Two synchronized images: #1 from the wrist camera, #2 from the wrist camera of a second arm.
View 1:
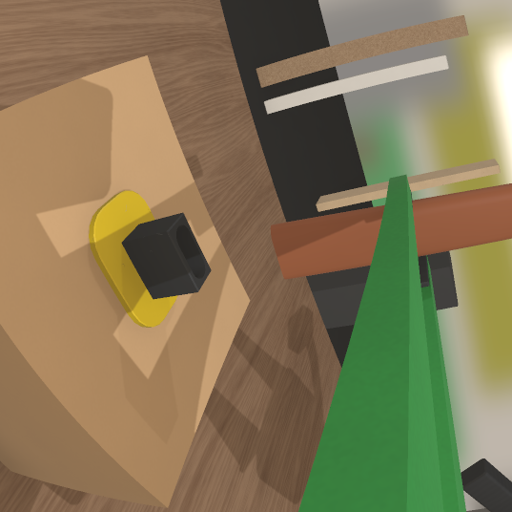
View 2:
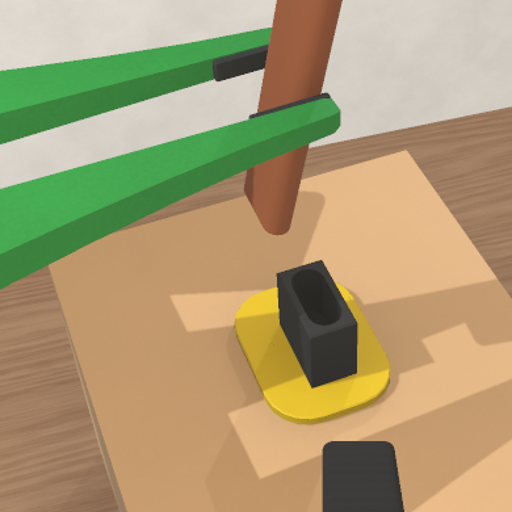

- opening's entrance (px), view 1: (191, 252)
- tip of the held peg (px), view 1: (278, 252)
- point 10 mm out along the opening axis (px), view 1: (218, 246)
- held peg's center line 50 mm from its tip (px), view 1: (475, 218)
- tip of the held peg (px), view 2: (266, 207)
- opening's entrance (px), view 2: (316, 296)
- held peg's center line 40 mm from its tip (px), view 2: (297, 52)
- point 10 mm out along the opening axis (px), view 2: (315, 266)
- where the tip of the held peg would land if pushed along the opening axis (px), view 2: (273, 310)
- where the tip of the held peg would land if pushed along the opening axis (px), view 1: (177, 272)
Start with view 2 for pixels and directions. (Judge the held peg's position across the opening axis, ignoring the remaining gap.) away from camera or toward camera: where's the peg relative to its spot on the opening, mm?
toward camera, 3.5 mm
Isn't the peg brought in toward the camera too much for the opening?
Yes
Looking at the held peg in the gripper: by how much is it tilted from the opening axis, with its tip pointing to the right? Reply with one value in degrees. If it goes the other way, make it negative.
-11
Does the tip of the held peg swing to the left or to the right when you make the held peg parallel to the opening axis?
right
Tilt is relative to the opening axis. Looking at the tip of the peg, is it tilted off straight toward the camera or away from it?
Away
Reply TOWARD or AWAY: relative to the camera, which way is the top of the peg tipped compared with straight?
TOWARD
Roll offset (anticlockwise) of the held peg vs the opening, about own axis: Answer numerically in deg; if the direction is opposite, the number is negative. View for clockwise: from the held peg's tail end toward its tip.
3
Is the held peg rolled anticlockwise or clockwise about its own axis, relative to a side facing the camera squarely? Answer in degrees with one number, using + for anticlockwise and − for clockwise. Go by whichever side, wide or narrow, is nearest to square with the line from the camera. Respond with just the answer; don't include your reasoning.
31
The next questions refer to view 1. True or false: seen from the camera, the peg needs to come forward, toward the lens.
False
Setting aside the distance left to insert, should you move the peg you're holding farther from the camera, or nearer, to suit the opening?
Farther
